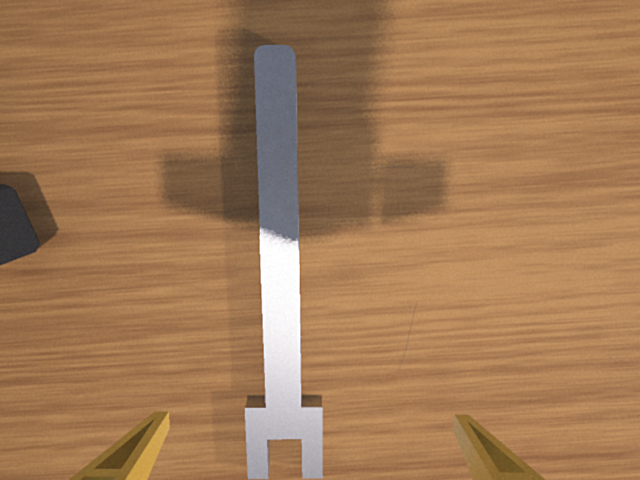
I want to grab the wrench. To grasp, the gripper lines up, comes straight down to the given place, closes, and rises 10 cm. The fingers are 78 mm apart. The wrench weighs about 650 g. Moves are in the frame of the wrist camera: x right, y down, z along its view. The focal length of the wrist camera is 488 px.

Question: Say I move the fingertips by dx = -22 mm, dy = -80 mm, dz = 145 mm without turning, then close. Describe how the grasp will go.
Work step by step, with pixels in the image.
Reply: Open fingertips: [209, 185] and [345, 187]
Their height above the table: 7 mm
Way in: clear.
The fingers overlap it by 6 mm from their tips.
Width at the pads: 21 mm
Once gripped, the pads press on it head-on.
Weight: about 650 g
Center of mass: [281, 299], 67 mm horizontally from the middle of where it's gripped
That's more twist than the pads can resist.
Answer: It swings in the fingers, since they grip too far from its center of mass.

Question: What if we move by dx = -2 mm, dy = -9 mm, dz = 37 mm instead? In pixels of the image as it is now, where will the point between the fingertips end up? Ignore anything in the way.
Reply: [308, 355]

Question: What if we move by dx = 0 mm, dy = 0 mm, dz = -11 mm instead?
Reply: [311, 436]

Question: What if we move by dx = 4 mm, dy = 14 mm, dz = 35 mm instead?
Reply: [324, 425]
